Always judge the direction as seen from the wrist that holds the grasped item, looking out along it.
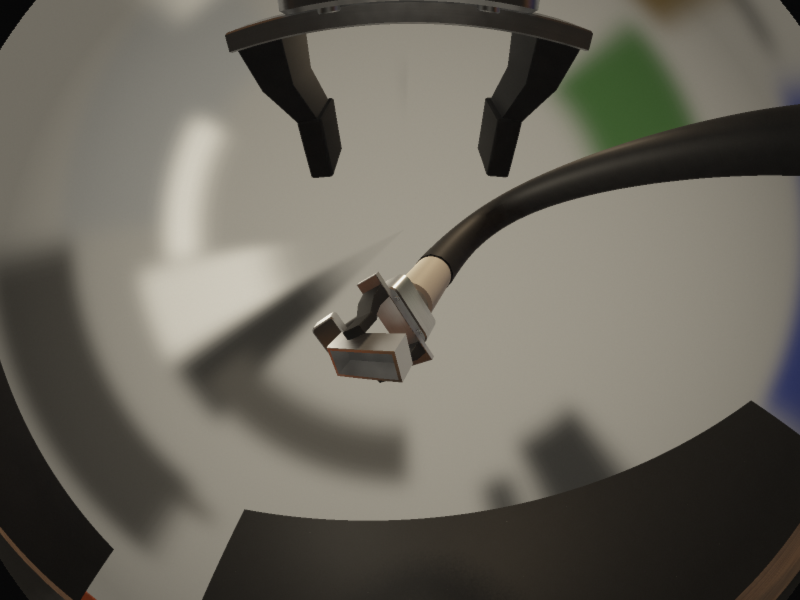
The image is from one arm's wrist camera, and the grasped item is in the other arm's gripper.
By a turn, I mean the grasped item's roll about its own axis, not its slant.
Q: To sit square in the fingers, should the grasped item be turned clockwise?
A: Yes
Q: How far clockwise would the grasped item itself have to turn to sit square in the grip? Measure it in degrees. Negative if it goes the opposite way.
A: 23
